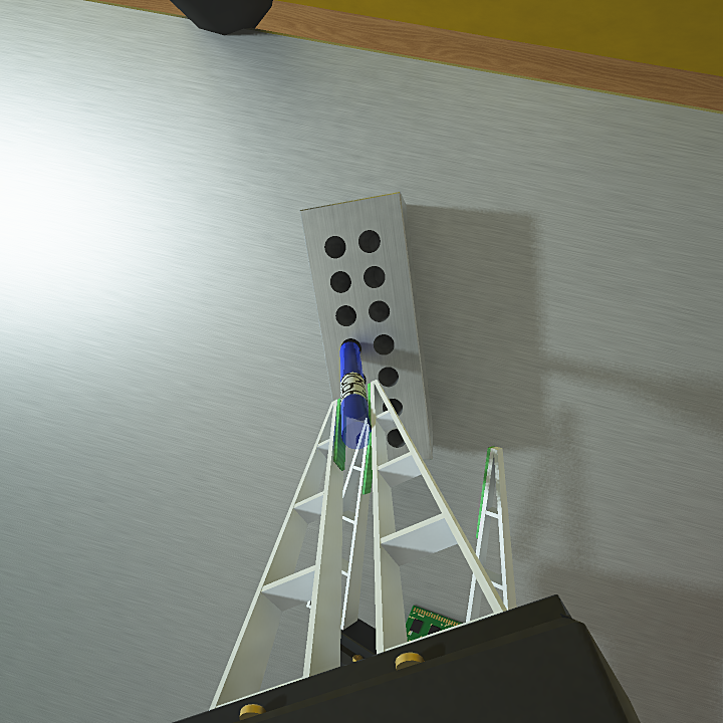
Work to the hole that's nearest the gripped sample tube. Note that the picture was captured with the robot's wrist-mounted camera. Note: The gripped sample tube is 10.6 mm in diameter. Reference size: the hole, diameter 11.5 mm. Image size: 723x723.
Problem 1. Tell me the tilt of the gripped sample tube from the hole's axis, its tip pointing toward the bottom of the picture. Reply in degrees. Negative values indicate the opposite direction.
-6
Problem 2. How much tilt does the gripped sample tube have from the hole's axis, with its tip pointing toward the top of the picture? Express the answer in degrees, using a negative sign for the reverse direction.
6
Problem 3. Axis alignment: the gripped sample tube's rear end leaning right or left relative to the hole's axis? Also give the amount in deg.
Right, 11°
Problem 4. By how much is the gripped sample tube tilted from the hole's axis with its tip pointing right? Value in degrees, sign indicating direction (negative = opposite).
-11
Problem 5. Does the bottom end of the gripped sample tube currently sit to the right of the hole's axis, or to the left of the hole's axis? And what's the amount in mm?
Left, 0.2 mm
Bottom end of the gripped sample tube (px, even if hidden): [349, 350]
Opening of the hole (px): [351, 348]
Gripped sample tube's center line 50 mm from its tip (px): [352, 384]
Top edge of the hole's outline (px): [351, 338]
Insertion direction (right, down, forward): [0.15, -0.24, 0.96]
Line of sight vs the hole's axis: 15°
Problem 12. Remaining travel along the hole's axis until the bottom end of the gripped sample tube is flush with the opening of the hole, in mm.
Unclear from nearly end-on: about 0 to 22 mm. A side view would settle it.
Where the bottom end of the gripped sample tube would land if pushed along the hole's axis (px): [350, 349]
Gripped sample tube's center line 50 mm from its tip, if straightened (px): [330, 373]
